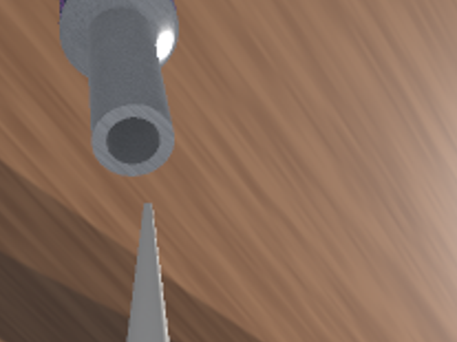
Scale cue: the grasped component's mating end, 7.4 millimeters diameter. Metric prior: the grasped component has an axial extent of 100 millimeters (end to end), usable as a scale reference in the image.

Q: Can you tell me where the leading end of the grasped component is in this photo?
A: (147, 206)
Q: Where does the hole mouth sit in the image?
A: (133, 141)
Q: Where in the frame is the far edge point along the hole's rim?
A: (136, 163)
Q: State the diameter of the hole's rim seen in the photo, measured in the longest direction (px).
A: 54 px
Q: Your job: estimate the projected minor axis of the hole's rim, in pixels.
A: 46 px
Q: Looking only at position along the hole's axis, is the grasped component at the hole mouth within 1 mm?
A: No
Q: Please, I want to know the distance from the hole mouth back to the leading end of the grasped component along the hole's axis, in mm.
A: 28 mm
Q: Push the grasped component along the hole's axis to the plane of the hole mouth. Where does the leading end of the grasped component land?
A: (136, 125)
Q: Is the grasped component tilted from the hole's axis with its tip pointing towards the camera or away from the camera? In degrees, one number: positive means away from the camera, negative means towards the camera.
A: +3
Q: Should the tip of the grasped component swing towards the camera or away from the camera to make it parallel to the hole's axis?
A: Towards
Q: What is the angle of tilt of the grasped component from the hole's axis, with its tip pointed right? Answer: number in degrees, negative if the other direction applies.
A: +4
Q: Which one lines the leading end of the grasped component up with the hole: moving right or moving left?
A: Left
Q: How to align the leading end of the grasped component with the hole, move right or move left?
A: Left
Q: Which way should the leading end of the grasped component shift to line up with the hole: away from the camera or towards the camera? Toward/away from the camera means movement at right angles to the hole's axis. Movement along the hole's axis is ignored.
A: Away
